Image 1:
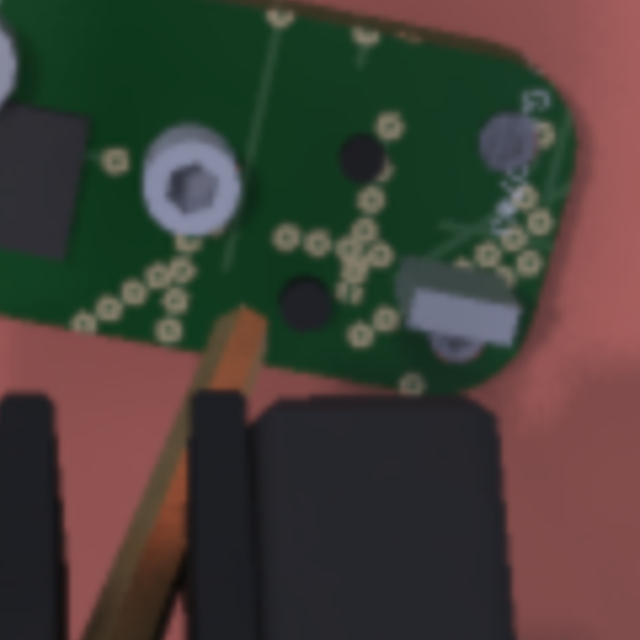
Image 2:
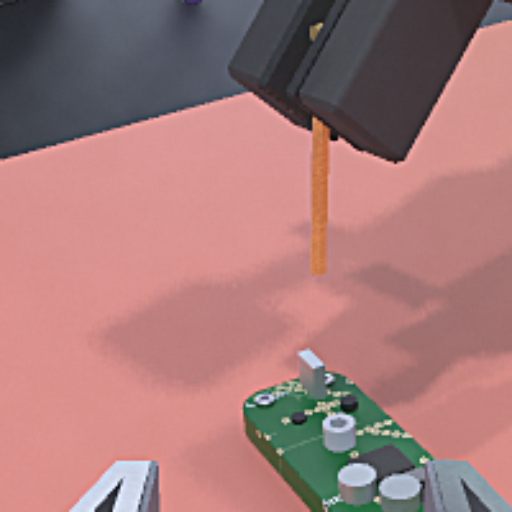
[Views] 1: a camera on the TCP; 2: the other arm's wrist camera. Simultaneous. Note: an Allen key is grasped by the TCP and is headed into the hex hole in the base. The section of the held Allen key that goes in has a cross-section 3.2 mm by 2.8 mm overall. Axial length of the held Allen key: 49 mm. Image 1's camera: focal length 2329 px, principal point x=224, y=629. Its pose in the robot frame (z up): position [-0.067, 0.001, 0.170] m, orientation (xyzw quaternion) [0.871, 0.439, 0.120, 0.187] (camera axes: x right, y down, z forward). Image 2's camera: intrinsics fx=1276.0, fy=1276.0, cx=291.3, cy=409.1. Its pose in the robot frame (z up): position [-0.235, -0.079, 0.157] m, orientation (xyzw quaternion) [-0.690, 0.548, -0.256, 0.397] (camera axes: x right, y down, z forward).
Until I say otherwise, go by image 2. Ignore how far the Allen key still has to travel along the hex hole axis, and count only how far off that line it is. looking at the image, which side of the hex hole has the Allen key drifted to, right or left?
left
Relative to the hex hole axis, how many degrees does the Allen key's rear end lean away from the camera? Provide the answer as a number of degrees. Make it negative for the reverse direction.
-8.4
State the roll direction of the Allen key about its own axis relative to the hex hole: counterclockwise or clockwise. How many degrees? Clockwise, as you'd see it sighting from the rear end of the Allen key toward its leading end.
Unclear from this view: somewhere between 0.0 degrees and 27.0 degrees counterclockwise. I'd look again from closer, or from another side.
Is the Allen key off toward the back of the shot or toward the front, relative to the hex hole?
Toward the back
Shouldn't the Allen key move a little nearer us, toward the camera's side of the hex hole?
Yes
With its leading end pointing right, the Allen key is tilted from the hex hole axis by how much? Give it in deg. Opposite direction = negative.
-4.7
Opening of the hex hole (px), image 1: x=191, y=189
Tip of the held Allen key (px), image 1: x=243, y=332
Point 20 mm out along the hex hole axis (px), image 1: x=202, y=273
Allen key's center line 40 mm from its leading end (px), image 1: x=130, y=621
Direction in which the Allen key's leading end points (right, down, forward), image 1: [0.12, -0.41, 0.91]
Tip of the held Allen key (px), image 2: x=317, y=271
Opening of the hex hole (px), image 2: x=338, y=422
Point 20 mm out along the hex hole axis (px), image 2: x=332, y=337
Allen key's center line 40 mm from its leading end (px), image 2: x=321, y=76
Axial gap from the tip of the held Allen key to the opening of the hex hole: 34.1 mm
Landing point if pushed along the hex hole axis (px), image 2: x=329, y=421
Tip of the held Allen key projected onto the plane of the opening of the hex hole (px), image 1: x=217, y=176
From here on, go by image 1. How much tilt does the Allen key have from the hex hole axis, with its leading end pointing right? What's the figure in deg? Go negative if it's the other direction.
9.5
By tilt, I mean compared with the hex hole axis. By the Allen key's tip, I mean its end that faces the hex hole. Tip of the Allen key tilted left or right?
Right
